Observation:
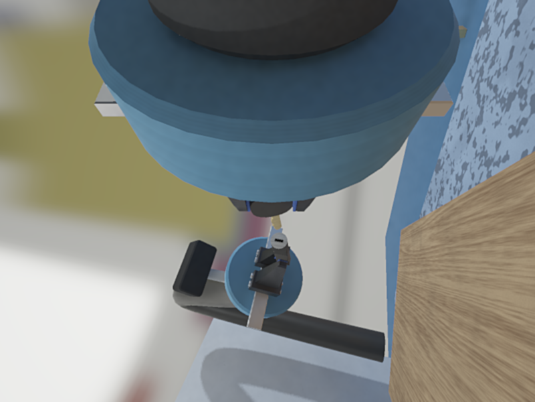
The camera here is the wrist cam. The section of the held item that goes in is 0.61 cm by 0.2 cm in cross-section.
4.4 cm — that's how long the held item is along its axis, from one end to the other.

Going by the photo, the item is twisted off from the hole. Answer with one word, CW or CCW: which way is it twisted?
CCW

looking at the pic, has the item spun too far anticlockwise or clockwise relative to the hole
anticlockwise

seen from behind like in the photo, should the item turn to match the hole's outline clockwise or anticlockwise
clockwise

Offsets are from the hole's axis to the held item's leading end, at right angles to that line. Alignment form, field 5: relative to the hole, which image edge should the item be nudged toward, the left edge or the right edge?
Left edge

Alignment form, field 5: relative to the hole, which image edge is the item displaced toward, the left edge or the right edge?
Right edge

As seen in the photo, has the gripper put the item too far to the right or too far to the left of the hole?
It has put it too far to the right.

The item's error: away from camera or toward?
Away from the camera.
